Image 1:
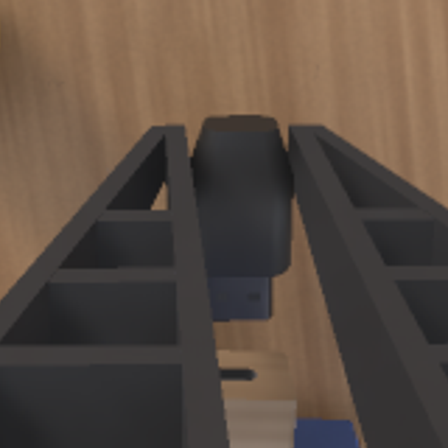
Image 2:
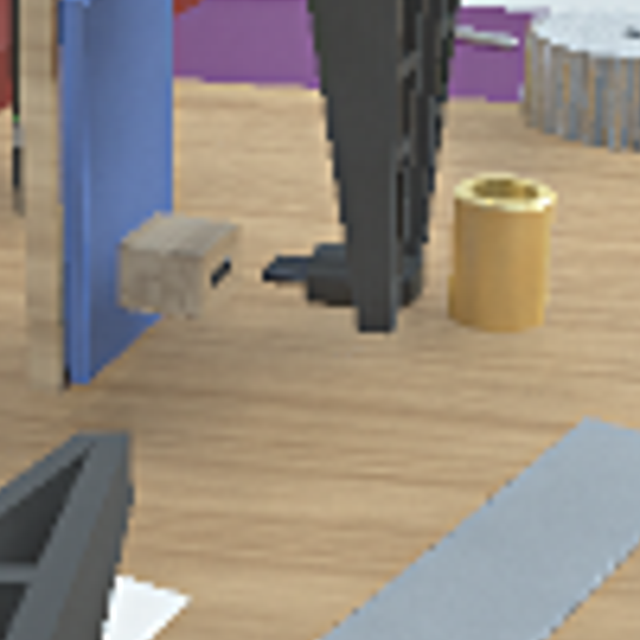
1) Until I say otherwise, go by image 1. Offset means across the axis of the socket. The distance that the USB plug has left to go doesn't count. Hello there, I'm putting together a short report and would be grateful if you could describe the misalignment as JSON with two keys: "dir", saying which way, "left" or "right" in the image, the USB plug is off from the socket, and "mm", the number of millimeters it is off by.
{"dir": "right", "mm": 1.5}
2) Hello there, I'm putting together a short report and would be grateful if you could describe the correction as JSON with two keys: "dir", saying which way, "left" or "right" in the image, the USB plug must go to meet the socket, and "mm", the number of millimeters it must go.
{"dir": "left", "mm": 1.5}
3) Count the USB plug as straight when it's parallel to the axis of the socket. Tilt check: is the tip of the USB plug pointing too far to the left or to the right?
right
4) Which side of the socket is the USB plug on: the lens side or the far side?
the lens side
